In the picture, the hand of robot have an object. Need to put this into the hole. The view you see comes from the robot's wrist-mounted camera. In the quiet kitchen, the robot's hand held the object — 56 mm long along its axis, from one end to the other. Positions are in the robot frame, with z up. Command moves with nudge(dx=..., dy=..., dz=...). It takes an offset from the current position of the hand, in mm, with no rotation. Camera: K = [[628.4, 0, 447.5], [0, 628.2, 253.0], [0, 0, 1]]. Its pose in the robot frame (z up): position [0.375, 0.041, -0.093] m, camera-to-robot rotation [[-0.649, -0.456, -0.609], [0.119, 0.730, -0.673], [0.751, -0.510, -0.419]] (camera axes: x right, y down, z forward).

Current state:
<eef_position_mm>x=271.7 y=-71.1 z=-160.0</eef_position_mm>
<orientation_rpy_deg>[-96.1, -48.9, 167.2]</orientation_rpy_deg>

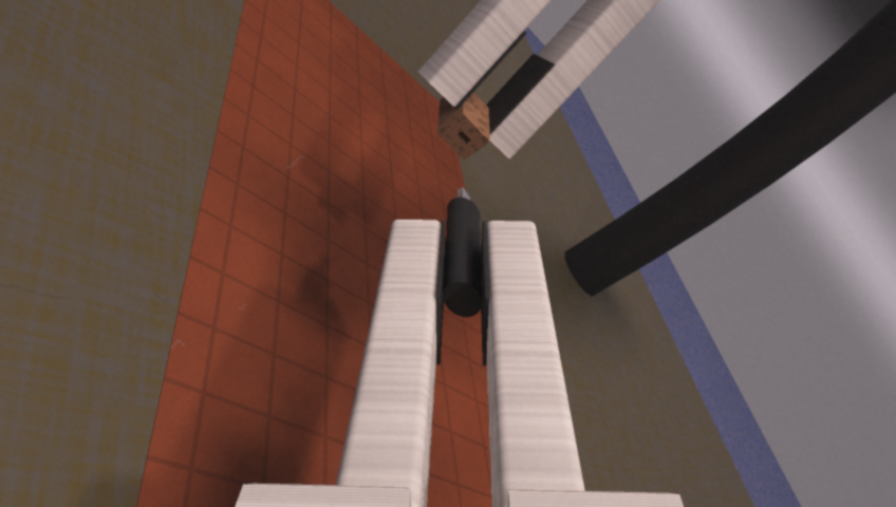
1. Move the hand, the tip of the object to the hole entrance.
nudge(dx=-1.6, dy=-27.1, dz=3.4)
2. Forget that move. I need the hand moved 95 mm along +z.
nudge(dx=0.0, dy=0.0, dz=95.0)
